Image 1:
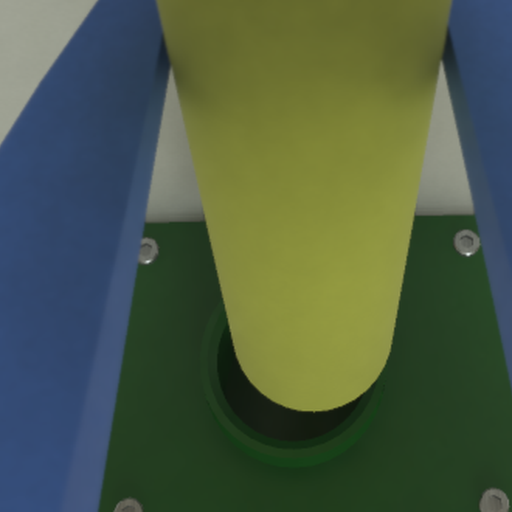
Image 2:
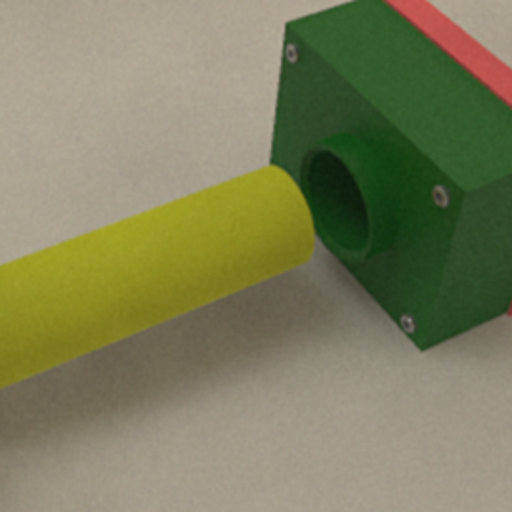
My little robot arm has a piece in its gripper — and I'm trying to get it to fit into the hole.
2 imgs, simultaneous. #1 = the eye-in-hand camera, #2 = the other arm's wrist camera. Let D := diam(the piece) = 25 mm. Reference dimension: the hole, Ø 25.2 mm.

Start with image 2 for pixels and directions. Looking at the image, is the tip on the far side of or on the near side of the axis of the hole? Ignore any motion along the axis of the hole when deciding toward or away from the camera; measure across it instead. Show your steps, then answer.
Image 2: tip at (284, 215), hole at (333, 203)
Image 1: tip at (312, 326), hole at (293, 356)
Let g be the gap along the axis, d the offset away from image 2's camera, and s the offset downward in image 2
s ≈ -1.6 mm
In image 2 it looks 11.7 mm out along the axis: 0.88 g + 0.48 d = 11.7
In image 1 it looks 3.3 mm across the axis (right is positive): 0.67 d - 0.74 s = 3.3
Solving: g = 11.6 mm, d = 3.2 mm
=> Far side
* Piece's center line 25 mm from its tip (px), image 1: (311, 272)
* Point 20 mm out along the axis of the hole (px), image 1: (290, 319)
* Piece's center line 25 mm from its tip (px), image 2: (193, 250)
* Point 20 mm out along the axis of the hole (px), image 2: (262, 231)
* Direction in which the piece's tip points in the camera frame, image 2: [0.88, -0.33, 0.35]
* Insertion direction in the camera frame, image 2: [0.88, -0.33, 0.35]
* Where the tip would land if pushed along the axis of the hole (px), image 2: (324, 199)
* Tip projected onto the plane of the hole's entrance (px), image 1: (313, 346)
